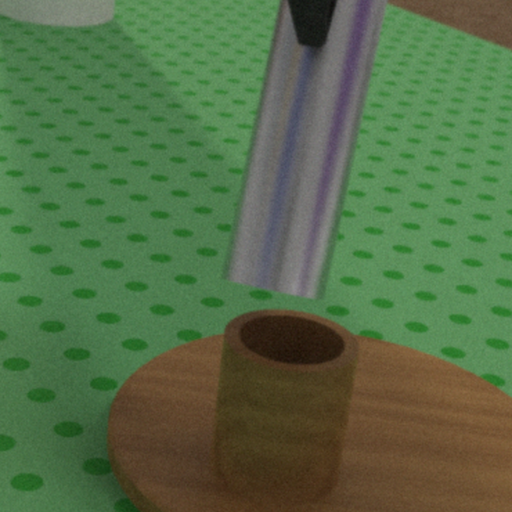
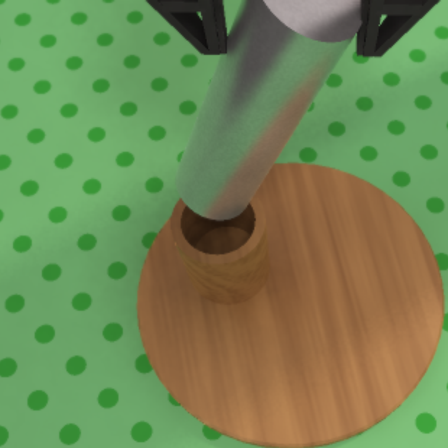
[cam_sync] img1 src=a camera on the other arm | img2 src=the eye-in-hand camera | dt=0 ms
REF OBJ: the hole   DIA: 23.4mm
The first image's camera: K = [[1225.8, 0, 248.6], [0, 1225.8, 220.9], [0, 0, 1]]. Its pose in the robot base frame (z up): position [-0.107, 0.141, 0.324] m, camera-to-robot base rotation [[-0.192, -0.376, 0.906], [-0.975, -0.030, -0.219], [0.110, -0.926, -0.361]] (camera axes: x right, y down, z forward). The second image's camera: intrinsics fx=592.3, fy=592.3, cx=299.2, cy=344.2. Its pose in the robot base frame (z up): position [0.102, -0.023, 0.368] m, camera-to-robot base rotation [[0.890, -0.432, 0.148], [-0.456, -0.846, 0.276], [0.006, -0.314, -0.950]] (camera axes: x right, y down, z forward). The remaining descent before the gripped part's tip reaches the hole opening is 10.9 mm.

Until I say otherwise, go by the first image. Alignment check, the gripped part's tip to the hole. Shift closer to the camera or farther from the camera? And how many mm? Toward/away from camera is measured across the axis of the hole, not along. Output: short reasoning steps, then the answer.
The first image: tip at (272, 288), hole at (291, 339)
The second image: tip at (213, 185), hole at (218, 221)
Let g be the gap along the axis, d the offset away from the first image's camera, and s the offset to the right in the first image
s ≈ -5.6 mm
In the first image it looks 10.1 mm out along the axis: 0.9 g + 0.44 d + 0.01 s = 10.1
In the second image it looks 1.3 mm across the axis (right is positive): 1.0 d - 0.06 s = 1.3
Solving: g = 10.8 mm, d = 1.0 mm
So: Closer, 1.0 mm

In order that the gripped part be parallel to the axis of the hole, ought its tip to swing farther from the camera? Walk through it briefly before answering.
If it were straight, the gripped part would be seen about 66° from end-on
It's seen about 88° from end-on
Its top leans 88 - 66 = 22° farther from the camera, so its tip points closer to the camera
So: Yes

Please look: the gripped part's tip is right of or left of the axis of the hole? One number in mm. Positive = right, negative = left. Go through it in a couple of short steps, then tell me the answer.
Tip at (272, 288), hole at (291, 339)
Gap along the axis ≈ 10.9 mm
Pushed straight in, it lands at (266, 333)
Its miss has a component of 25.6 px left
Scale that way ≈ 4.57 px/mm
Offset = 25.6 / 4.57 = 5.6 mm
So: -5.6

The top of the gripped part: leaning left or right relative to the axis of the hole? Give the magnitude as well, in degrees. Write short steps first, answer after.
Tip at (272, 288)
50 mm back along its center line: (320, 62)
If it were straight, that would be at (301, 63)
The difference has a component of 18.2 px right
At about 4.79 px/mm, that's 18.2 / 4.79 = 3.8 mm
Its top leans asin(3.8 / 50) = 4° that way, so its tip points left
So: Right, 4 deg

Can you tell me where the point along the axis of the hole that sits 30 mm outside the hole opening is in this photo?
(309, 211)

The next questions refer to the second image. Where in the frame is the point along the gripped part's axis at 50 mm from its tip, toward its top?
(272, 68)

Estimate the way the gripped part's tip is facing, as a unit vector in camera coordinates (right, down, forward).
[-0.39, 0.29, 0.87]

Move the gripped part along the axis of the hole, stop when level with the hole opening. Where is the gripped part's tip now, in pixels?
(218, 205)
